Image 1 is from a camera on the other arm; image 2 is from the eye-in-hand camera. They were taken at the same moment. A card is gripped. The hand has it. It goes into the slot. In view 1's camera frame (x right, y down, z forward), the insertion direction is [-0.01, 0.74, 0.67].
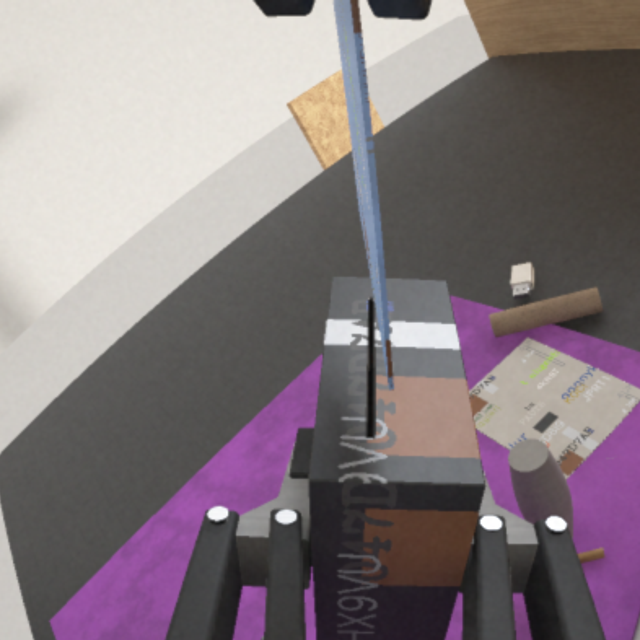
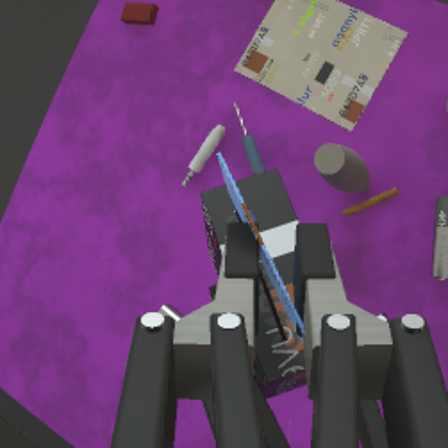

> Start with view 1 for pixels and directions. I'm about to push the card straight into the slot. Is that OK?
No. Tilt the card's rear end 6 degrees to the right and 16 degrees further from the camera, pivoting on its tip. Roll it 6 degrees clockwise, as seen from its rear end. Then guide it straight in.
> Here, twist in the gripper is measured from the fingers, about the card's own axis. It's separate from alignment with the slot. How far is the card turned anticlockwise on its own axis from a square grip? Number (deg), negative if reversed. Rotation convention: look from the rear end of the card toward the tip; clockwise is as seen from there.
26
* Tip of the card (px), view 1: [374, 288]
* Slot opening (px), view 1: [371, 356]
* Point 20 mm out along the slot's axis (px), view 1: [374, 277]
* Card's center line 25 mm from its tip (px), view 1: [364, 191]
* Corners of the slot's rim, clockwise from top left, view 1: [369, 299], [374, 299], [373, 433], [367, 433]
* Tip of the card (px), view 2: [262, 259]
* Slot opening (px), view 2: [260, 273]
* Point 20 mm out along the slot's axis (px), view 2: [262, 257]
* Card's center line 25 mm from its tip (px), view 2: [263, 260]
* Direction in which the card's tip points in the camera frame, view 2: [0.01, 0.04, 1.00]
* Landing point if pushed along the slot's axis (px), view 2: [260, 273]
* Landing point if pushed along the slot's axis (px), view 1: [371, 356]
